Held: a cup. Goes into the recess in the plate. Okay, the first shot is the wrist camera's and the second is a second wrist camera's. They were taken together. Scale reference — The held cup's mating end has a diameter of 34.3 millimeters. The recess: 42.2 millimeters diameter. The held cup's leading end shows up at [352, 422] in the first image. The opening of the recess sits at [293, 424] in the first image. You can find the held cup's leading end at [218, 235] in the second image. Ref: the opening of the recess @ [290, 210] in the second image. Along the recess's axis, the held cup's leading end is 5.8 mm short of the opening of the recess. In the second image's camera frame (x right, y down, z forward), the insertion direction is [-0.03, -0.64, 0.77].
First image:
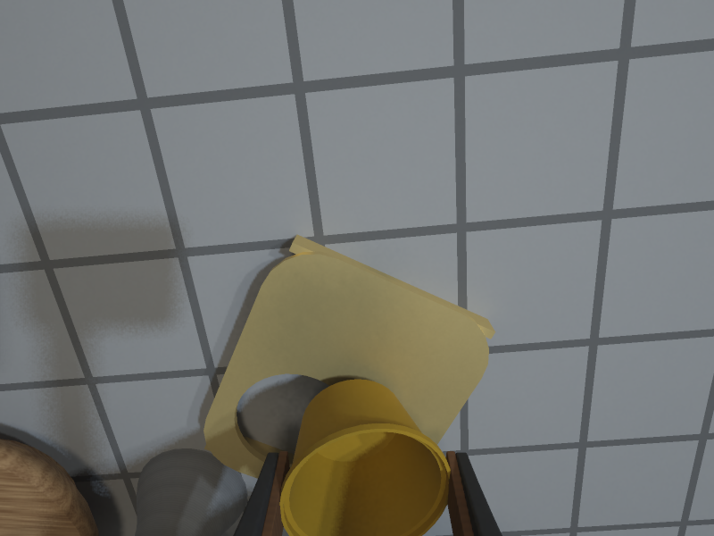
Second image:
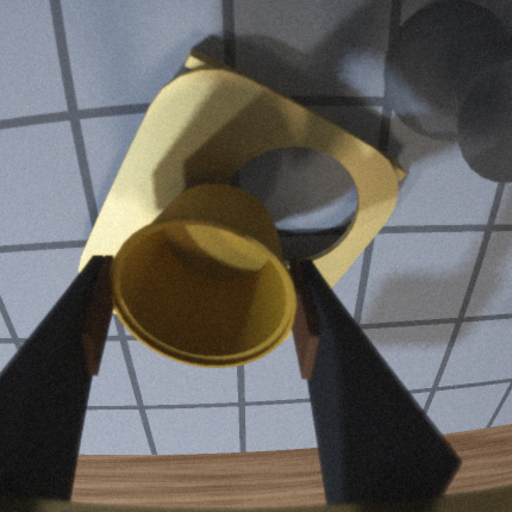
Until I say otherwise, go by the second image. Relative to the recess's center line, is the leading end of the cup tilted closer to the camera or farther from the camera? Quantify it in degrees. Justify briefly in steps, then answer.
Leading end at [218, 235]
30 mm back along its center line: [200, 301]
If it were straight, that would be at [220, 304]
The difference has a component of 4.1 px closer to the camera
At about 3.04 px/mm, that's 4.1 / 3.04 = 1.3 mm
Its rear end leans asin(1.3 / 30) = 2° that way, so its leading end points farther from the camera
=> farther, 2°
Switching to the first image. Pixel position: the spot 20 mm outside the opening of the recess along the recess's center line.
[283, 468]
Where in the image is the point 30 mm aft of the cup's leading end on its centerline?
[368, 497]
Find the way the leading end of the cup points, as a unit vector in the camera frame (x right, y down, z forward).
[-0.16, -0.35, 0.92]
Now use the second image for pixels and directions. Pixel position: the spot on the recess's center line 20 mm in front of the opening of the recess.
[300, 249]
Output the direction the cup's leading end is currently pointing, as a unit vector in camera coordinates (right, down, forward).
[0.14, -0.62, 0.77]
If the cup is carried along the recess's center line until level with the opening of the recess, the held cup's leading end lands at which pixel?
[218, 224]
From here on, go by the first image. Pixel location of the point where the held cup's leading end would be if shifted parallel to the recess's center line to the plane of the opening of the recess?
[353, 410]
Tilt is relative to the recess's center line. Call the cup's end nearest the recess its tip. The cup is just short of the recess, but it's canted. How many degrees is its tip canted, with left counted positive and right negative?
+10°
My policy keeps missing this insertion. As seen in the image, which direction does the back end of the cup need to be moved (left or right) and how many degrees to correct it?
Left, 10 degrees
